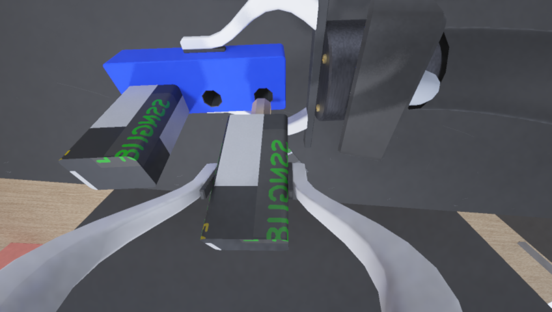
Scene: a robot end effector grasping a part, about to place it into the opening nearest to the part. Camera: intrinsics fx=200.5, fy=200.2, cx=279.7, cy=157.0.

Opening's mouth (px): [263, 96]
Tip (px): [262, 105]
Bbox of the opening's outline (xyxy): [254, 88, 272, 104]
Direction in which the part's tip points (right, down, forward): [0.02, -0.83, 0.56]
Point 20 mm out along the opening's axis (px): [263, 113]
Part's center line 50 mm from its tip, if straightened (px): [259, 163]
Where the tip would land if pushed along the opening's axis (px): [262, 95]
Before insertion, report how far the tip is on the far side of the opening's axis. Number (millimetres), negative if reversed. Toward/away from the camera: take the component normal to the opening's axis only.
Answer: -1
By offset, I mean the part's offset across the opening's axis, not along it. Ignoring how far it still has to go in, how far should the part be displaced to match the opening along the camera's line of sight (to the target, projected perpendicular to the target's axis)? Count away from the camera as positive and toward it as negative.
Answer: +1 mm
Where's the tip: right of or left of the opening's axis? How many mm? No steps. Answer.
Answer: Left, 1 mm
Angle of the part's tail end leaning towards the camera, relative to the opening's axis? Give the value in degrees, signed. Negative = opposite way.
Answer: -9
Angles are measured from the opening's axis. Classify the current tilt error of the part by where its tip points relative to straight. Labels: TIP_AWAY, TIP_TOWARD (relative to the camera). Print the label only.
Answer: TIP_TOWARD
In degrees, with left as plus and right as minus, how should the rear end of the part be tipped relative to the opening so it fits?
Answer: -3°
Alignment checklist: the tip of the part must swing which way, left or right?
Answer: left
